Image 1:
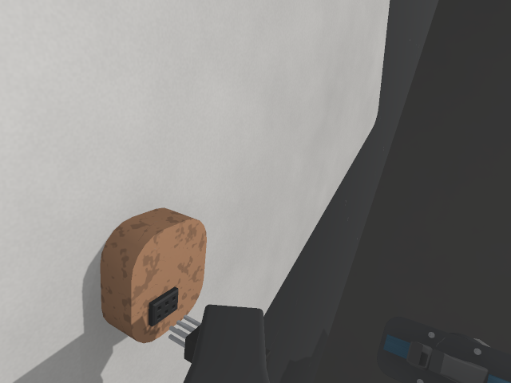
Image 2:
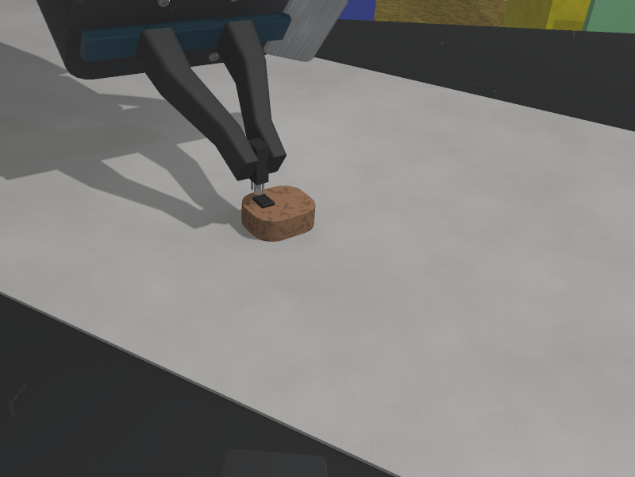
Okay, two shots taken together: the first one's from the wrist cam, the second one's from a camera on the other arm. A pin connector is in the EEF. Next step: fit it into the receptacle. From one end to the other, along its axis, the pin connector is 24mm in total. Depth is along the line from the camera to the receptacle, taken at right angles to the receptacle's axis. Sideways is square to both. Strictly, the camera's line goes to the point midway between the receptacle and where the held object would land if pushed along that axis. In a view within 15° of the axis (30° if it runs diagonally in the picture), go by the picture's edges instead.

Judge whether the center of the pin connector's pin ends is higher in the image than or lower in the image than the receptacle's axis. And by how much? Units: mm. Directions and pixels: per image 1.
2.5 mm lower

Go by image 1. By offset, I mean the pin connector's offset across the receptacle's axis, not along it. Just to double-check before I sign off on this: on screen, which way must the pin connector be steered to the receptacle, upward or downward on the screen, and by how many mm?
Upward, 2.5 mm

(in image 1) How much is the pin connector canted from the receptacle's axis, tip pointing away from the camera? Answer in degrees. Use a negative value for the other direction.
-2
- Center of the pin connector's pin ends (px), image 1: (177, 326)
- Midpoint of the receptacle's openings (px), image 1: (166, 307)
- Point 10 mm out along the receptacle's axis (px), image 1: (197, 324)
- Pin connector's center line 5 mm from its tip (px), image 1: (193, 335)
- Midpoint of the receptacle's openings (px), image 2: (263, 199)
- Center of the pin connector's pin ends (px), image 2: (257, 191)
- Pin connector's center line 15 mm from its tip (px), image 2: (257, 161)
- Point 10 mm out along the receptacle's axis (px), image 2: (264, 179)
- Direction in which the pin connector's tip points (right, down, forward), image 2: [-0.05, 0.81, 0.58]
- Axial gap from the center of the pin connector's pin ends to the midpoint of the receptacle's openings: 4.4 mm
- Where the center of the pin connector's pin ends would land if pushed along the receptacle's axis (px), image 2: (257, 199)
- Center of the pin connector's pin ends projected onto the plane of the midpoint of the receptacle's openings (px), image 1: (164, 318)

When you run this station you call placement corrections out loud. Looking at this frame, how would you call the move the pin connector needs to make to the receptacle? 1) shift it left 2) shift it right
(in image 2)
2

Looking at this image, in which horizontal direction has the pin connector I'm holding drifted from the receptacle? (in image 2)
To the left.
